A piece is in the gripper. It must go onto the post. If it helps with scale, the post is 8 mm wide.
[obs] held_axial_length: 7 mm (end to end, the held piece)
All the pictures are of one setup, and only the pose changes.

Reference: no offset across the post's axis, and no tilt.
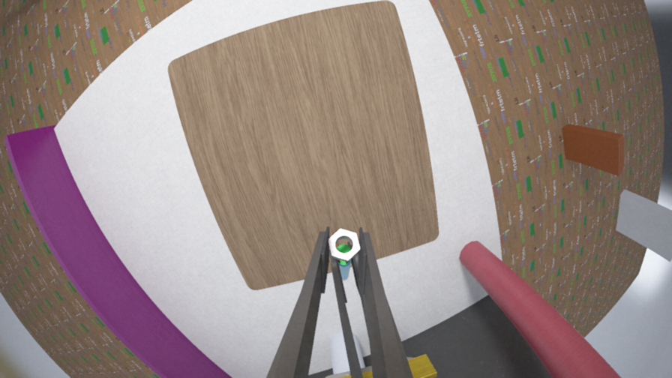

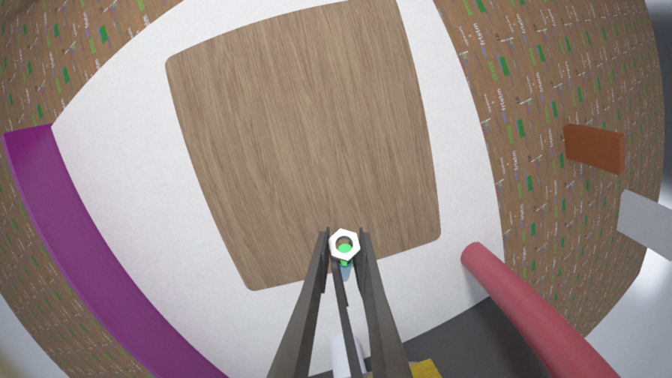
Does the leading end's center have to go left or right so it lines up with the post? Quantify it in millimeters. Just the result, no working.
0 mm
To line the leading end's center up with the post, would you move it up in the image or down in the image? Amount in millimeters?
Down, 2 mm
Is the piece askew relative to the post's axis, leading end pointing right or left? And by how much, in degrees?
0°
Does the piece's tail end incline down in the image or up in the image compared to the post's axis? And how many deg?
0°
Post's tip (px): [345, 251]
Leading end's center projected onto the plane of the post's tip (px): [344, 247]

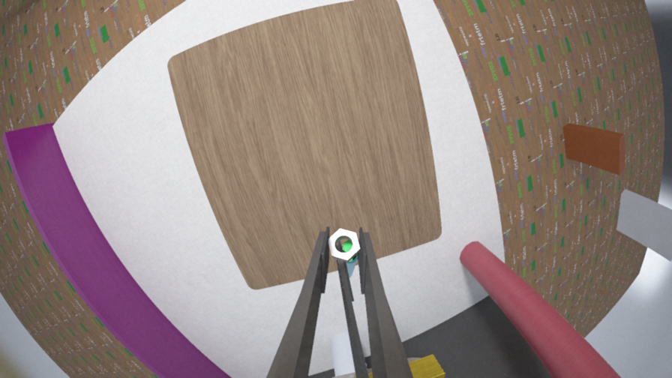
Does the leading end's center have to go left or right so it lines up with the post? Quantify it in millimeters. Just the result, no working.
Right, 3 mm
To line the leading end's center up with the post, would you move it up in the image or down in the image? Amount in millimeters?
Up, 1 mm
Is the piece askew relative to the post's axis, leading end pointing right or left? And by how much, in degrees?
Right, 3°
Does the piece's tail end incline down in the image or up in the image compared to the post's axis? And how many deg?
Up, 1°
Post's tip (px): [351, 246]
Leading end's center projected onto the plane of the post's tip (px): [344, 248]

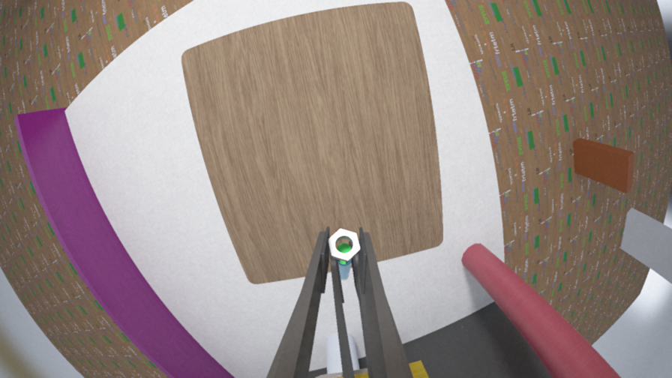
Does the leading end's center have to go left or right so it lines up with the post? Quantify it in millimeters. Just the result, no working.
0 mm
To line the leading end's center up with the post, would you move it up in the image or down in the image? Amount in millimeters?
0 mm
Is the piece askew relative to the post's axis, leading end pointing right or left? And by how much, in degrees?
0°
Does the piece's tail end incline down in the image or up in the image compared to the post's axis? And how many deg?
0°
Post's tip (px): [344, 250]
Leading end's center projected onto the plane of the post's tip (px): [343, 250]

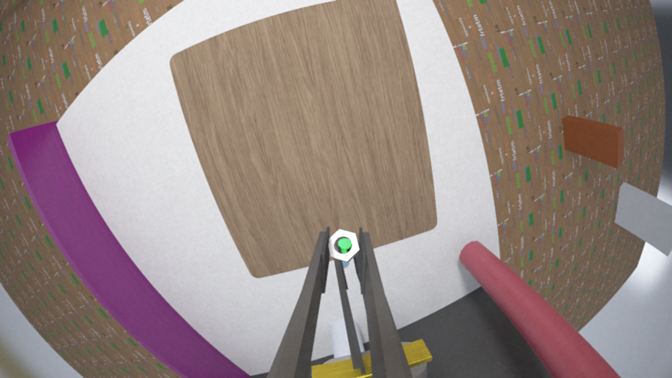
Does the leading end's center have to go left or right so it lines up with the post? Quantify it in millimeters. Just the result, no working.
0 mm
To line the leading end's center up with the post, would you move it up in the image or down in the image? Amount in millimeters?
Up, 6 mm
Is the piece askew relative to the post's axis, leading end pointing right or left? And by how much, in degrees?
Right, 7°
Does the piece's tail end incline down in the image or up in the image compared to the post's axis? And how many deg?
0°
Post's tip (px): [345, 242]
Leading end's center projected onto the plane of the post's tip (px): [344, 253]
